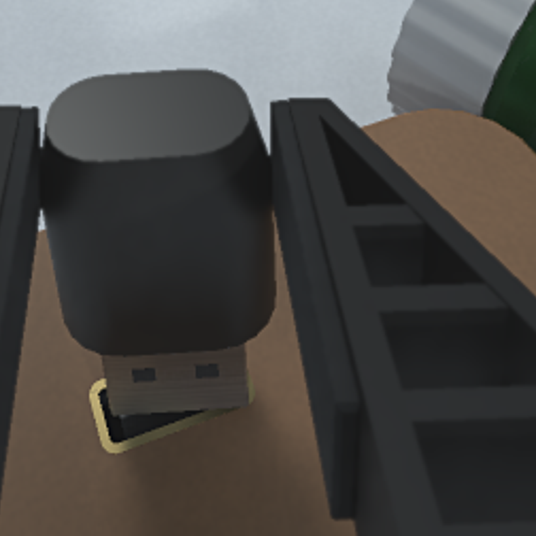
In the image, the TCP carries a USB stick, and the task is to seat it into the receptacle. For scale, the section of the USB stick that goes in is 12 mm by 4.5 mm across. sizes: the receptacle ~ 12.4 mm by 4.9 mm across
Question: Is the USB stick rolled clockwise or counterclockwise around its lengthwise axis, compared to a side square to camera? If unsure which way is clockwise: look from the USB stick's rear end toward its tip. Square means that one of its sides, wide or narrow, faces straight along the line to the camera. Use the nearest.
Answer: clockwise
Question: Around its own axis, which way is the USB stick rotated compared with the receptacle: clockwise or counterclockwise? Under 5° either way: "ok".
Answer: clockwise
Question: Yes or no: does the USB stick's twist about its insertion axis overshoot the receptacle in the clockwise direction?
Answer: Yes
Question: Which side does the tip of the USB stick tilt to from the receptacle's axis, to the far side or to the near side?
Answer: near side
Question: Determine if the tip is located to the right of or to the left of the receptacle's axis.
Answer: right
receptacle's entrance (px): (172, 393)
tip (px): (179, 388)
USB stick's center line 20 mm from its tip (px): (162, 236)
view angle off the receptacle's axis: 25.2°
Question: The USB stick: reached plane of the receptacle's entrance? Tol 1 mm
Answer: yes
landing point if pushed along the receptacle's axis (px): (179, 390)
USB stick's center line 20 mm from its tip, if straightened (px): (162, 264)
